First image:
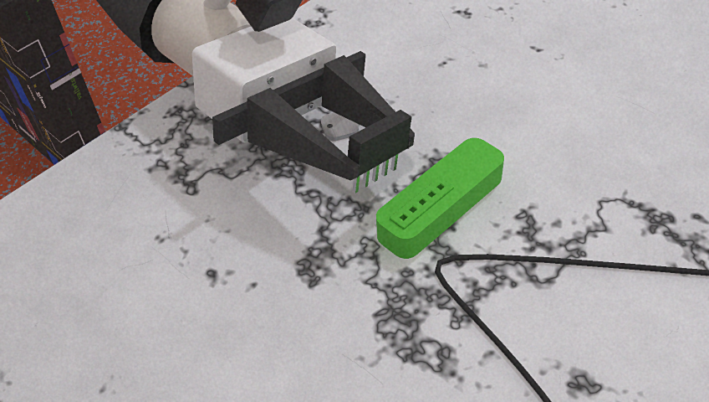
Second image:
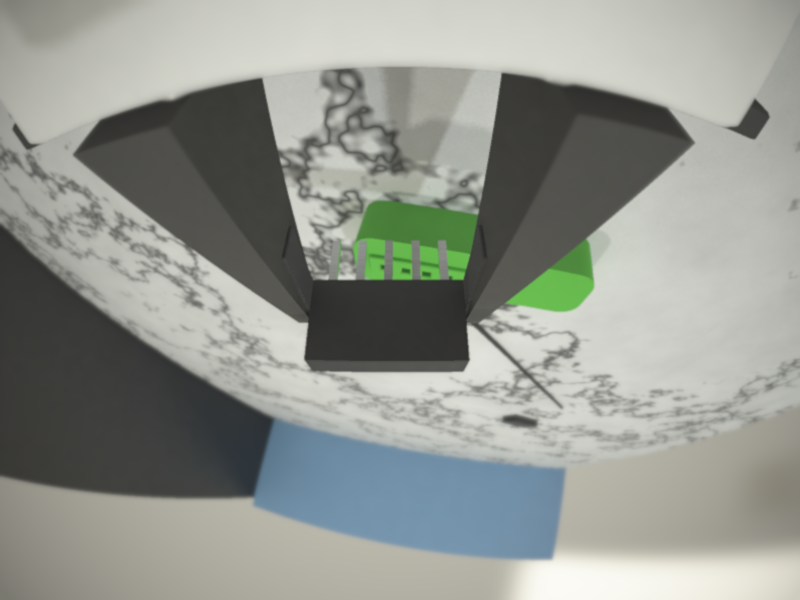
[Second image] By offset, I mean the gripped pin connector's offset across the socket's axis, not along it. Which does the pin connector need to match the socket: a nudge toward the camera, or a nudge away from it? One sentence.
It needs a nudge away from the camera.
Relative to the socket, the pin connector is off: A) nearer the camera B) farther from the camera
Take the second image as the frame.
A
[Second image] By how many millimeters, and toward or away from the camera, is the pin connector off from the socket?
25.7 mm toward the camera.
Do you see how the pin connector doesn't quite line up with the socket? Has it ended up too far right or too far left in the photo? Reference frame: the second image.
It's ended up too far left.
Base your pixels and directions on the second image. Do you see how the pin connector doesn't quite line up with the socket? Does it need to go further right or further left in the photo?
It needs to go further right.
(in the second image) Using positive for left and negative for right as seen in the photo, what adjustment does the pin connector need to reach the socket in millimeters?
-14.5 mm
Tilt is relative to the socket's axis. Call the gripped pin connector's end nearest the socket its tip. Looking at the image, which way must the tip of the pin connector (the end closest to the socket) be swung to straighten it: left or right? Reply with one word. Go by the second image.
right
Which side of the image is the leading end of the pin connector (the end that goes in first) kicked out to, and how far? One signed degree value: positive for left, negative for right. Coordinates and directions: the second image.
11°
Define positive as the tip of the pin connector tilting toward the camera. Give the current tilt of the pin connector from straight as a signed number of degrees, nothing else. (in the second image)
-2
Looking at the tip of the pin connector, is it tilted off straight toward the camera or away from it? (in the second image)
Away
